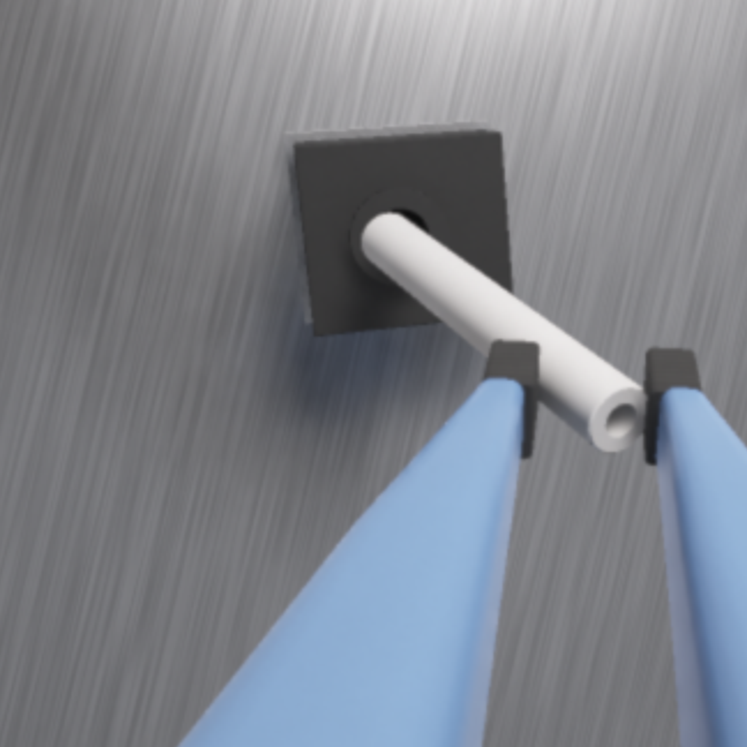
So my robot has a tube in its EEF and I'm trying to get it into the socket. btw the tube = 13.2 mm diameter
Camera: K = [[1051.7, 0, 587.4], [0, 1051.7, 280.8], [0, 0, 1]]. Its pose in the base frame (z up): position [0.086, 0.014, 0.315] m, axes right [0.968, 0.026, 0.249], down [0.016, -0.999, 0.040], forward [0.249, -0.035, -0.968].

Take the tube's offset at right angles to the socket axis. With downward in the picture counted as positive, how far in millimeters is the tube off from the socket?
-1.0 mm
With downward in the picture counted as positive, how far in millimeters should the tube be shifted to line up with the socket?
+1.0 mm
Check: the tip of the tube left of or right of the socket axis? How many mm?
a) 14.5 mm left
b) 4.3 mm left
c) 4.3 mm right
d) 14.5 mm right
b
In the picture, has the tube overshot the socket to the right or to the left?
It has overshot to the left.
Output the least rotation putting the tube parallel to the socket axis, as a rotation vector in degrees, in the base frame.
[-11, -19, -2]
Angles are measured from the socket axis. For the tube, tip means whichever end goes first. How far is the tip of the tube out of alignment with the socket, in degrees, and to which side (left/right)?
19 degrees, left
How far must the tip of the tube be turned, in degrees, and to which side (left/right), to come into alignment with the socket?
19 degrees, right
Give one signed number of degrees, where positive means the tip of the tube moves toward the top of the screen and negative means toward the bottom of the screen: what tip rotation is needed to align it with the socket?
-12
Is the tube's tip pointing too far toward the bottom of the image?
No
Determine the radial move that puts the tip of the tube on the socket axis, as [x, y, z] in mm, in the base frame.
[4.3, -0.7, -0.1]
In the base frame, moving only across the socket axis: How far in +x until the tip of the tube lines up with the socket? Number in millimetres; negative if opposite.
4.3
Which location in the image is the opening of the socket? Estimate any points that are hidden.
(400, 237)
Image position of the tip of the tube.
(387, 239)
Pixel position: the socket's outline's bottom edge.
(401, 266)
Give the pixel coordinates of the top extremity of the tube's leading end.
(388, 213)
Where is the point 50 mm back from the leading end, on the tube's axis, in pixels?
(482, 312)
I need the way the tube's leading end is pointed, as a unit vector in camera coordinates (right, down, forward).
[-0.55, -0.34, 0.76]
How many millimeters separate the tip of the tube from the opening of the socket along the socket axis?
Unclear from nearly end-on: roughly 2 to 31 mm. A side view would settle it.
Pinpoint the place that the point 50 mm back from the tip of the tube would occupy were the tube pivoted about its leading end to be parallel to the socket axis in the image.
(405, 268)
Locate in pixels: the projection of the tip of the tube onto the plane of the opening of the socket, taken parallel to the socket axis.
(383, 234)
